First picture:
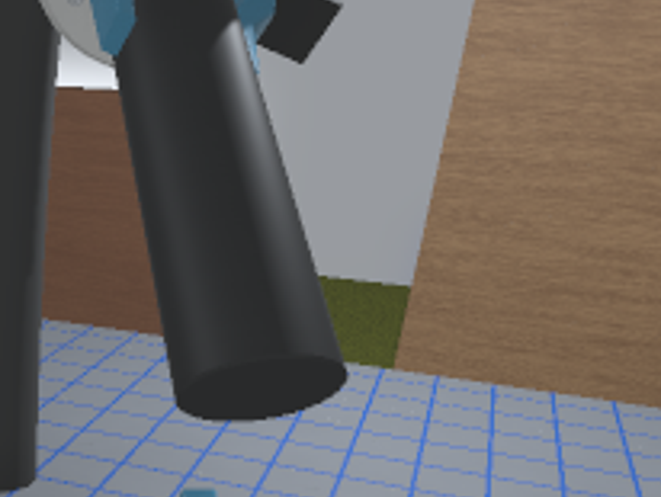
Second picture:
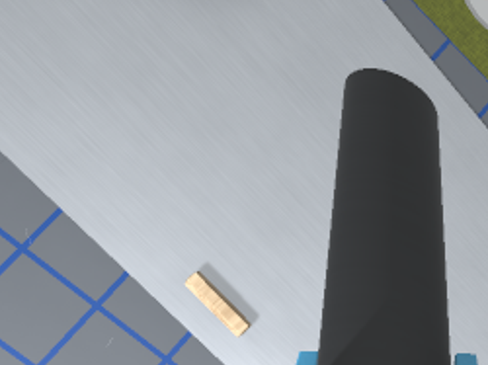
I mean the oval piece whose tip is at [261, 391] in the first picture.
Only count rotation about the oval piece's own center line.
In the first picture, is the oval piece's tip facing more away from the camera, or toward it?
toward

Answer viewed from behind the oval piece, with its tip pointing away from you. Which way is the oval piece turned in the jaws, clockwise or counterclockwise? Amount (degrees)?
clockwise, 29°

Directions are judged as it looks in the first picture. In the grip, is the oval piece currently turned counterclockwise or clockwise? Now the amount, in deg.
counterclockwise, 29°

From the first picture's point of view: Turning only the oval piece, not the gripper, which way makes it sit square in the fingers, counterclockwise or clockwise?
clockwise
